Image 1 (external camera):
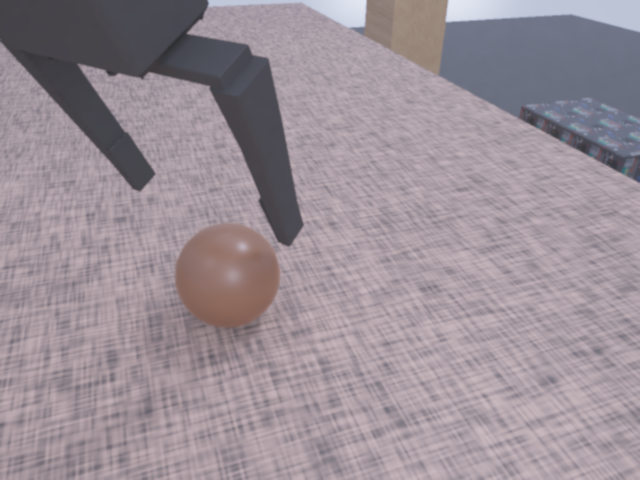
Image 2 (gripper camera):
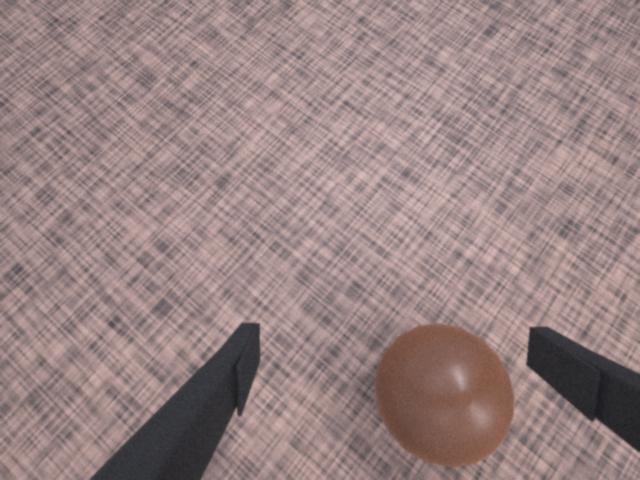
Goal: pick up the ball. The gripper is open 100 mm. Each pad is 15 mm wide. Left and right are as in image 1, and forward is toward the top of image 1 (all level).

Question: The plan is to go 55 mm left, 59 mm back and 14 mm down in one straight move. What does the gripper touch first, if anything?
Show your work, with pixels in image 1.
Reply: Path of the gripper's tip: (212, 205) to (79, 291)
Height above the table: 55 mm to 40 mm
Nothing is in the way.
Answer: Nothing
